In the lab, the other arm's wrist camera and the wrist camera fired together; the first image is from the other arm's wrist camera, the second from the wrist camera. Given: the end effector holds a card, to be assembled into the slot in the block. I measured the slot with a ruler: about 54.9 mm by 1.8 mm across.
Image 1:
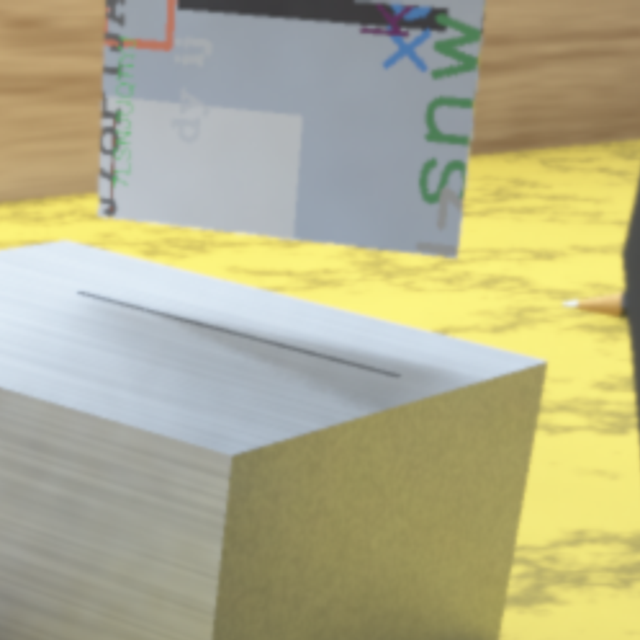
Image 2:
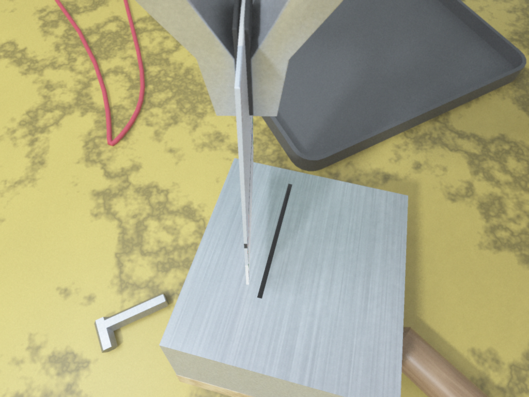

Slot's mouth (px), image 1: [232, 332]
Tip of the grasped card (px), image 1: [273, 237]
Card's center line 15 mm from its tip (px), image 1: [281, 123]
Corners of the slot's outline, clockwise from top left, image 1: [77, 293], [84, 292], [399, 374], [393, 376]
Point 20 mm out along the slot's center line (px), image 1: [248, 182]
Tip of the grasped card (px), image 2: [250, 216]
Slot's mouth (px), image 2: [276, 235]
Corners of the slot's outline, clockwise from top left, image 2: [288, 184], [292, 185], [262, 297], [257, 296]
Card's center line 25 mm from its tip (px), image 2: [249, 177]
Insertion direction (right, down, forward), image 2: [-0.04, 0.59, 0.80]
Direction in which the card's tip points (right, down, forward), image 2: [-0.02, 0.55, 0.84]
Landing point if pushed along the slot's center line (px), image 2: [249, 232]
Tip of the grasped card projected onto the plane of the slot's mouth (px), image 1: [264, 320]
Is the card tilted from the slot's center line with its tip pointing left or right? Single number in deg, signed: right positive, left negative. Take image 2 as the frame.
1.2
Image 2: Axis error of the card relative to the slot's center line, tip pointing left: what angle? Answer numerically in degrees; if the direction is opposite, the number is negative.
-1.2
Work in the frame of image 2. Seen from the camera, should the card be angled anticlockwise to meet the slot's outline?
No
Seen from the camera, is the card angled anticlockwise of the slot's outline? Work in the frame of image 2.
Yes
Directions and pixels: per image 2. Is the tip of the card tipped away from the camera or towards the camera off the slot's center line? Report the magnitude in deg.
3.2° away
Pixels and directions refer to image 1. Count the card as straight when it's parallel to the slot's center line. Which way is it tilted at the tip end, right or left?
right
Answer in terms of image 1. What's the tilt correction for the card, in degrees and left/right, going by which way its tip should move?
2.5° left
